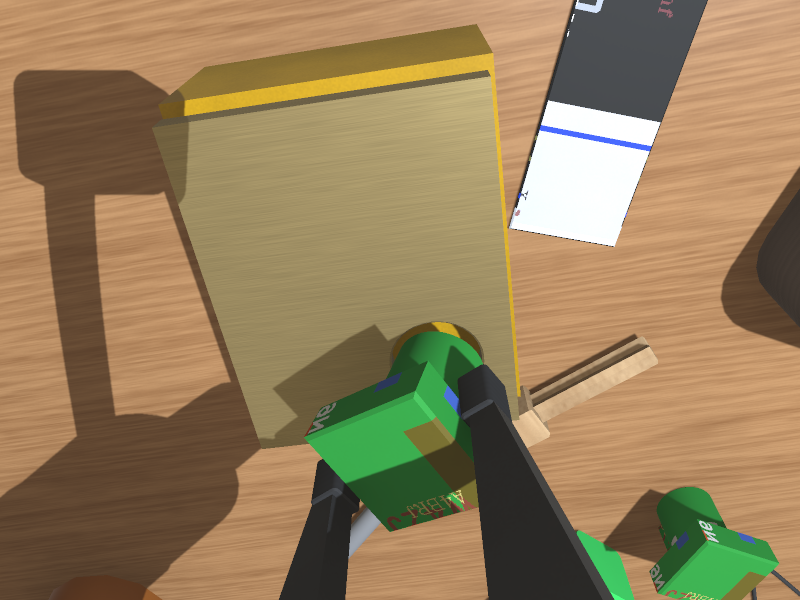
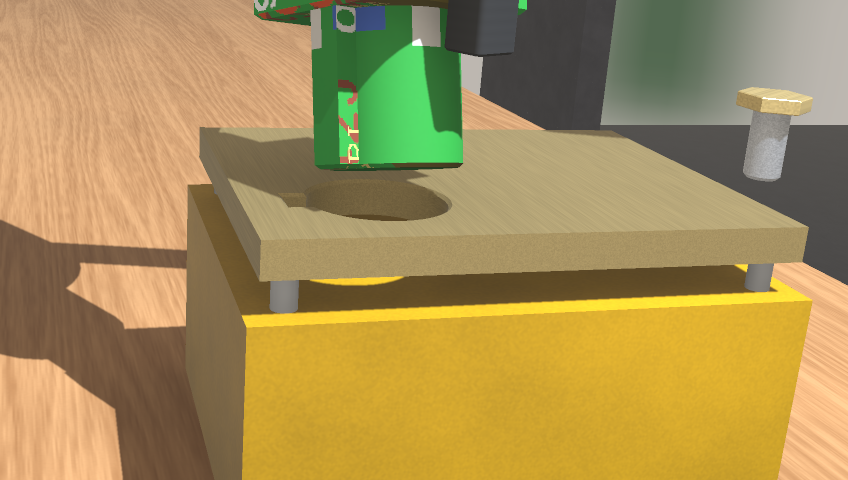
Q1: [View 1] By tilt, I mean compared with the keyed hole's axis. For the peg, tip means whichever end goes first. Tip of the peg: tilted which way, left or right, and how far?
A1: 16° to the right

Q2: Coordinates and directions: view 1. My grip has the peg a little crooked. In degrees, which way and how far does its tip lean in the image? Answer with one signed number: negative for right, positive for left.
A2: -16°

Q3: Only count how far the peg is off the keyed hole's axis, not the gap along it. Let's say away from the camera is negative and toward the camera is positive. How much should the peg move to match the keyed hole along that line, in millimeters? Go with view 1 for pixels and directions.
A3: -2.7 mm

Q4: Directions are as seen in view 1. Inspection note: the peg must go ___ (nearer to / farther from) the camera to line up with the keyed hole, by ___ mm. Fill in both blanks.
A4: Farther from, 2.7 mm

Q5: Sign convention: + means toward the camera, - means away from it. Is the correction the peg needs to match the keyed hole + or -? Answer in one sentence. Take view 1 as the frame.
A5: The correction is -.

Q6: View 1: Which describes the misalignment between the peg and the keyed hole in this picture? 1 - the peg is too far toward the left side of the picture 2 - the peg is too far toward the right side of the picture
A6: 2

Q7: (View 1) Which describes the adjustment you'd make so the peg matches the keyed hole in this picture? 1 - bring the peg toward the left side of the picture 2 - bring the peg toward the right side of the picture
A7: 1

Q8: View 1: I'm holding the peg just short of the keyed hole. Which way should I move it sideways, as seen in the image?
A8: Left.

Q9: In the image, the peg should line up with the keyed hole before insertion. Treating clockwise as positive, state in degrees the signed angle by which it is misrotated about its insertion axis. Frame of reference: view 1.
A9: -29°

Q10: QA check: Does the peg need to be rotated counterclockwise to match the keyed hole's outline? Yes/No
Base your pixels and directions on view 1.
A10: No

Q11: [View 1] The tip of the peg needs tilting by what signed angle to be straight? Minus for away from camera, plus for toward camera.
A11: -2°
